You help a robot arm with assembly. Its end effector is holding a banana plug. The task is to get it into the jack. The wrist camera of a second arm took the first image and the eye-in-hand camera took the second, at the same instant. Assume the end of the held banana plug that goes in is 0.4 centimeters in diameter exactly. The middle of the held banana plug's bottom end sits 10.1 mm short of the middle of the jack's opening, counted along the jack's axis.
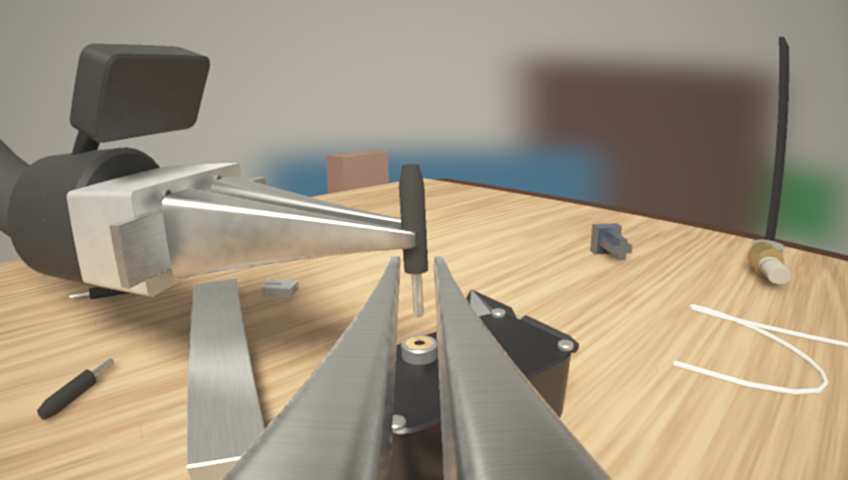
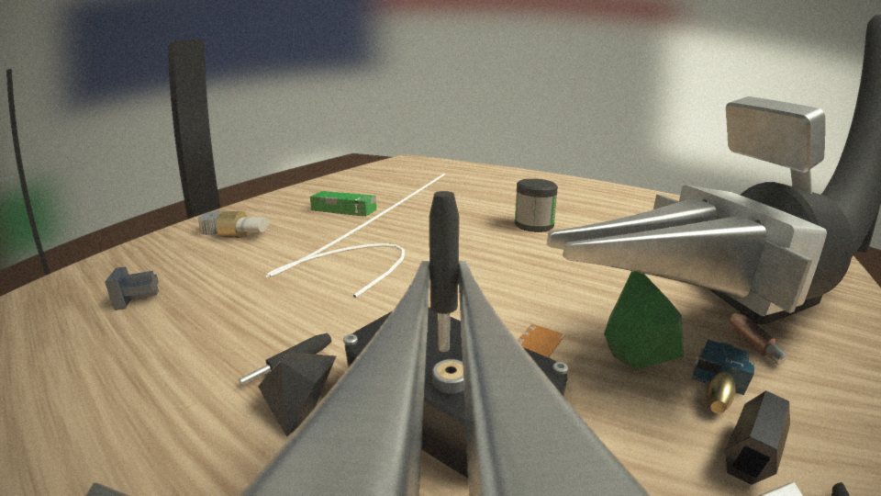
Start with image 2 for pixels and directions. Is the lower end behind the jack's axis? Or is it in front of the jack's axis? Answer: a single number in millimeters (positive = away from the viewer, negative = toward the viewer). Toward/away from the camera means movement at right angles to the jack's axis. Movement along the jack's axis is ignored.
-0.8

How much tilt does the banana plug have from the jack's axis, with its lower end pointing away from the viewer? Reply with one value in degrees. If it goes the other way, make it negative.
1.8

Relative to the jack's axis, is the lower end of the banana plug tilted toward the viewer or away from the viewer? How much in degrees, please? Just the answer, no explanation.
1.8° away

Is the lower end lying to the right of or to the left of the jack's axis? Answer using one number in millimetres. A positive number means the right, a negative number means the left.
-2.5
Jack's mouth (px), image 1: (419, 342)
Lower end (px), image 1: (418, 315)
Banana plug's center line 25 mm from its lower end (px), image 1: (415, 251)
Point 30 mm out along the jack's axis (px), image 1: (417, 268)
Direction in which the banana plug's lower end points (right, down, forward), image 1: [0.05, 0.96, 0.28]
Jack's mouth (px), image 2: (451, 370)
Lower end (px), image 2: (443, 349)
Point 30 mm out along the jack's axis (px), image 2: (451, 299)
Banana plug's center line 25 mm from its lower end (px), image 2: (444, 287)
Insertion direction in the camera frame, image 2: [0.00, 0.92, 0.39]
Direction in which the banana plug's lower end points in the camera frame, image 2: [0.00, 0.91, 0.42]
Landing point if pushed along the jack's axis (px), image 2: (443, 371)
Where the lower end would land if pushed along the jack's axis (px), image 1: (419, 339)

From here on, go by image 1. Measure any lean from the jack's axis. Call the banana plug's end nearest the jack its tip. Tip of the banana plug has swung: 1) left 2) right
2

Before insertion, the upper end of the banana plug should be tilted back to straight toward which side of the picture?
Right

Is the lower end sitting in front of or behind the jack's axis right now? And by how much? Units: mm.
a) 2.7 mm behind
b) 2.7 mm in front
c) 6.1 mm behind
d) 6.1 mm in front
a

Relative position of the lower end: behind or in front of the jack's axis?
Behind
